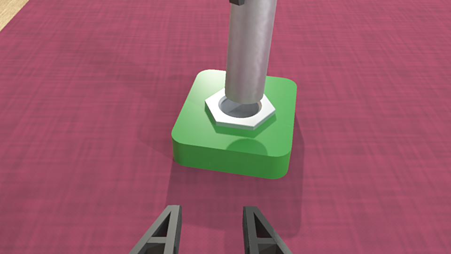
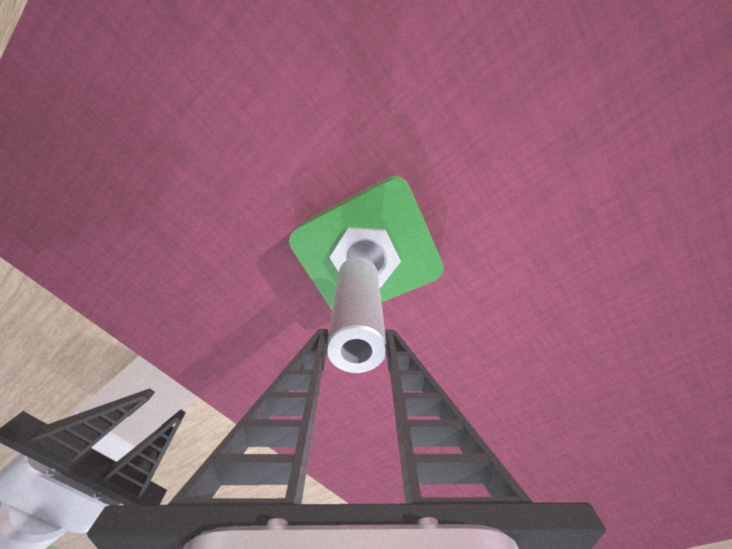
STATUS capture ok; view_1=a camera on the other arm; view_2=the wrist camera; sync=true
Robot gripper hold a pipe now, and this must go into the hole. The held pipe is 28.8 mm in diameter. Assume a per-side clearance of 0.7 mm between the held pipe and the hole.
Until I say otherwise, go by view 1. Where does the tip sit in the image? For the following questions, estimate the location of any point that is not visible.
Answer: (243, 93)
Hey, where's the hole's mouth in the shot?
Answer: (239, 104)
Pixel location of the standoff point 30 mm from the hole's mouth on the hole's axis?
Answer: (241, 70)
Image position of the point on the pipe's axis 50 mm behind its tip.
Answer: (250, 28)
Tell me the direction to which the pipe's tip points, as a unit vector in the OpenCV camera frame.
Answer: [-0.06, 0.81, 0.59]
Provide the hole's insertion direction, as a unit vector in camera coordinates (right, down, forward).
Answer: [-0.02, 0.77, 0.63]
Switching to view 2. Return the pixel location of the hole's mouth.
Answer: (364, 259)
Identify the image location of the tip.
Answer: (358, 275)
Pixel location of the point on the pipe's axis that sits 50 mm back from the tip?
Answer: (357, 314)
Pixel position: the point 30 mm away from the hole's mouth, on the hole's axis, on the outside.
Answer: (362, 277)
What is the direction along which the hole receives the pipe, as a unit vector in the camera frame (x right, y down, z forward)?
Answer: [0.05, -0.44, 0.90]
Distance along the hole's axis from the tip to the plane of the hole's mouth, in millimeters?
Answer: 15 mm
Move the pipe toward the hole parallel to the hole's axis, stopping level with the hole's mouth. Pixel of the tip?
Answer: (359, 266)
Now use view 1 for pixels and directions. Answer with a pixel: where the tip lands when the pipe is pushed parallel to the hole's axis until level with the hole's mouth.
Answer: (242, 110)
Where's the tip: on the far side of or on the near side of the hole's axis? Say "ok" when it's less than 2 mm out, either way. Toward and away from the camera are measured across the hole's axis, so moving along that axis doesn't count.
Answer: Near side
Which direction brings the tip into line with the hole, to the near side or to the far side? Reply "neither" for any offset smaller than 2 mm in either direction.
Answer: Far side
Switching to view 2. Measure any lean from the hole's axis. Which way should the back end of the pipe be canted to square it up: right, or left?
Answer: It should be canted left.
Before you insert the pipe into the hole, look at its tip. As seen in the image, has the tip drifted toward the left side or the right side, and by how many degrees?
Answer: The left side, 4 degrees
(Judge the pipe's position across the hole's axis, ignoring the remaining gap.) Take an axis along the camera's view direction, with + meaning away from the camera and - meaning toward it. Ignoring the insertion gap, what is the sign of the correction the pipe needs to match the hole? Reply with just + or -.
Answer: -
